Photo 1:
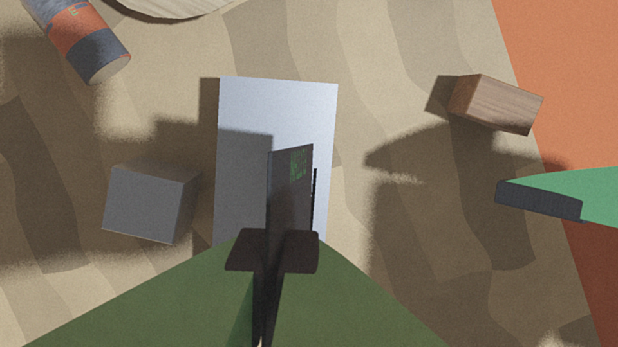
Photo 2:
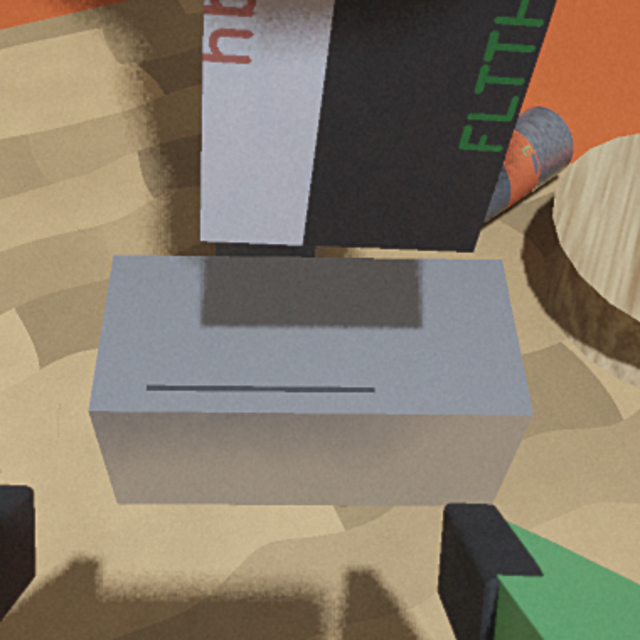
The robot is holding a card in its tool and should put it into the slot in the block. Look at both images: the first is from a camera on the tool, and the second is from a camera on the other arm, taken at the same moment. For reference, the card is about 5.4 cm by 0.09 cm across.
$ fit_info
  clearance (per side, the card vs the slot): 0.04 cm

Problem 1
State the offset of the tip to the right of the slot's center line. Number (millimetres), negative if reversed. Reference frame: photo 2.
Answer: +15.6
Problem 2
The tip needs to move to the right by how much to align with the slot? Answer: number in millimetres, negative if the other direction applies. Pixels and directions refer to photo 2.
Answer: -15.6
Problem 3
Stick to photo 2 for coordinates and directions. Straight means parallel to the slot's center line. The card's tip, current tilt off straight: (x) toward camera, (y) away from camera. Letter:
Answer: x
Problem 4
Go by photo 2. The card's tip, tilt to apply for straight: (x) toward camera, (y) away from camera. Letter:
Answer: y
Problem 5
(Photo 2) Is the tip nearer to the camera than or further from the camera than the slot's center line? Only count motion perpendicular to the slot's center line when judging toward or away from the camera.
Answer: further
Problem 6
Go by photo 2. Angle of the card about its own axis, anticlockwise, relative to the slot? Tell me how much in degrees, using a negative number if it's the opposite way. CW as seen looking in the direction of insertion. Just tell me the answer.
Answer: +2
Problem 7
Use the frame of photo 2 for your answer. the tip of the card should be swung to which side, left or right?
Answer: right
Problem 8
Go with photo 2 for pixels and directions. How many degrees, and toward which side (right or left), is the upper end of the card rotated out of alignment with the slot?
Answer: 4° to the right
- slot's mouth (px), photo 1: [310, 228]
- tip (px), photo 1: [309, 218]
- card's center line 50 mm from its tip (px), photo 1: [290, 249]
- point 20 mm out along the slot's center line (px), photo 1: [310, 240]
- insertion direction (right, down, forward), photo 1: [0.01, -0.16, 0.99]
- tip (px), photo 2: [338, 246]
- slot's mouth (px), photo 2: [260, 388]
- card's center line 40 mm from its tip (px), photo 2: [372, 49]
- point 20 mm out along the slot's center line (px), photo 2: [259, 335]
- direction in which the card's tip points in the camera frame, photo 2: [-0.09, 0.64, 0.76]
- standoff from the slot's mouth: 46.2 mm
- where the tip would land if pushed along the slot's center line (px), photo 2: [325, 384]
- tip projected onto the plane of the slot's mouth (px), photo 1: [310, 193]
